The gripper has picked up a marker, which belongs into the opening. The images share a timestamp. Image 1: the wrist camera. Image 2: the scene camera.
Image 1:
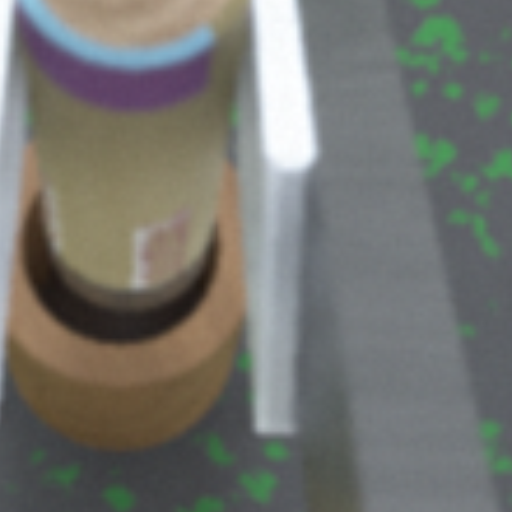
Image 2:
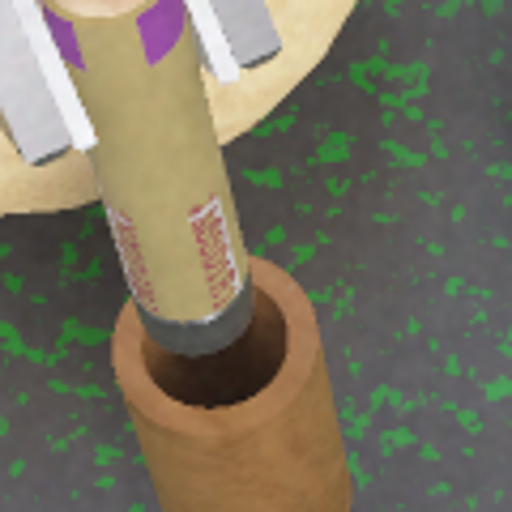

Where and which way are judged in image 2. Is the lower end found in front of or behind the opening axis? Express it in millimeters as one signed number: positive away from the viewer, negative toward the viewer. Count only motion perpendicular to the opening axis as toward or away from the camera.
0.4
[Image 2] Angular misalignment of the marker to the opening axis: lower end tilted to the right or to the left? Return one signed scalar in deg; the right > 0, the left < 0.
0.0
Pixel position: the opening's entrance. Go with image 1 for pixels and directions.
(120, 245)
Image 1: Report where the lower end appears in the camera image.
(129, 230)
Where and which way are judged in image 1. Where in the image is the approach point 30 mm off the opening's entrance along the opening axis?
(120, 157)
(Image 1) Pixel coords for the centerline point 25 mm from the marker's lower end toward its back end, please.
(130, 152)
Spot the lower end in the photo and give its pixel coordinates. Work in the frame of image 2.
(198, 306)
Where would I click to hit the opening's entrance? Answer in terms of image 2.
(215, 342)
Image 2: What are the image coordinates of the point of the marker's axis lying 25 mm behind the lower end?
(167, 195)
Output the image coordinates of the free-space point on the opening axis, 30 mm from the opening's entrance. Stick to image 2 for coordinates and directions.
(179, 212)
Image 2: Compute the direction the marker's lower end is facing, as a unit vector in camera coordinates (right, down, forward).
[0.00, 0.48, 0.88]
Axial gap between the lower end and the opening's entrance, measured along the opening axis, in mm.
8.4 mm
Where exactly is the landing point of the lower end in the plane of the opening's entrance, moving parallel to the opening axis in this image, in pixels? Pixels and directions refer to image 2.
(207, 341)
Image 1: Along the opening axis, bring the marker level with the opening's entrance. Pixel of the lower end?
(128, 252)
